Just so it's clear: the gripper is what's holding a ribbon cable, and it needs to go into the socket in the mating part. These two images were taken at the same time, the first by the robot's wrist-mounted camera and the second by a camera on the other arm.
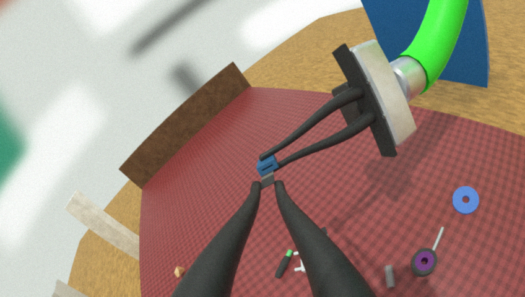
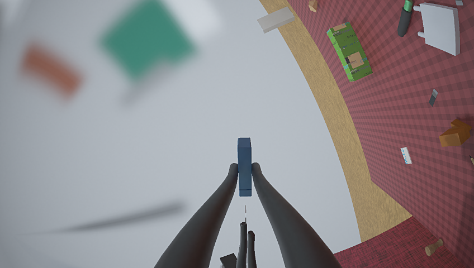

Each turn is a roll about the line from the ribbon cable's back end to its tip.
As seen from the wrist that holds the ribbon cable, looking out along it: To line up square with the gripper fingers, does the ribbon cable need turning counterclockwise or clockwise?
Clockwise
